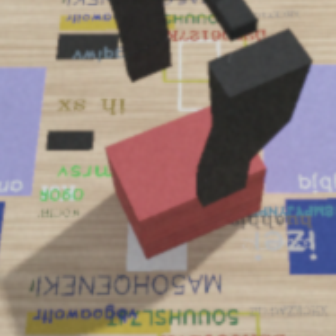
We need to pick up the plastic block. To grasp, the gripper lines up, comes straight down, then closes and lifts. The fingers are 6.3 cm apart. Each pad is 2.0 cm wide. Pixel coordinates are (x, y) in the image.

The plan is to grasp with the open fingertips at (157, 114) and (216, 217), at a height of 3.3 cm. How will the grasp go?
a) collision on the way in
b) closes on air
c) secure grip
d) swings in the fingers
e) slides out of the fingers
c
